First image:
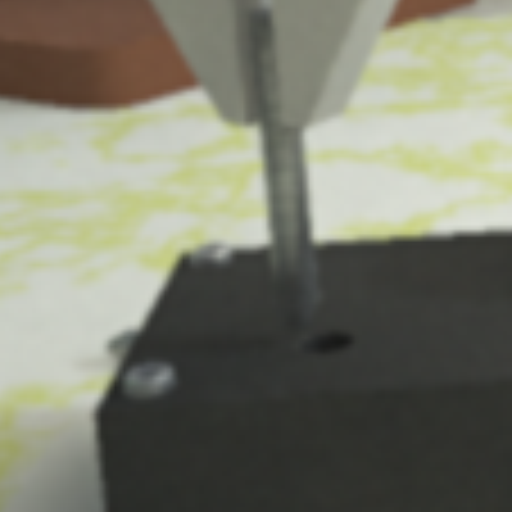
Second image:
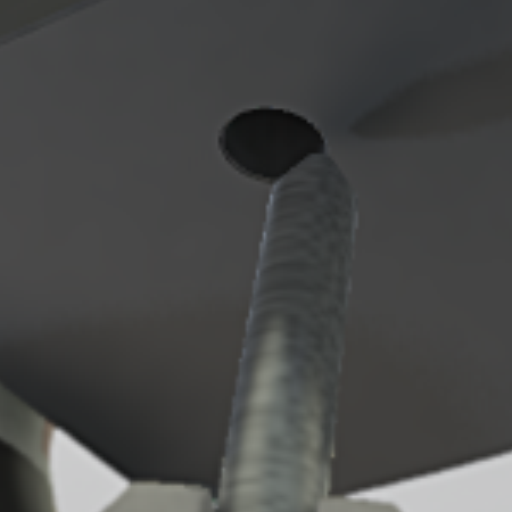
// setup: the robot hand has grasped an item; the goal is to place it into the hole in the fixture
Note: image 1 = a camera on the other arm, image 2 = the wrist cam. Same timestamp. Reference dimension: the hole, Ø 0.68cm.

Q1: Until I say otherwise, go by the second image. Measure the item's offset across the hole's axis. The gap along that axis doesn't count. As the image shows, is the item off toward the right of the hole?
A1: Yes

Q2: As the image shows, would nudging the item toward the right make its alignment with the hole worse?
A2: Yes

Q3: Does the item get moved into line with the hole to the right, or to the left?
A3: left

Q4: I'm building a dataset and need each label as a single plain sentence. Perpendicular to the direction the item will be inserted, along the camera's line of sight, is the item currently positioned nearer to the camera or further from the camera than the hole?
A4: It is positioned nearer to the camera.
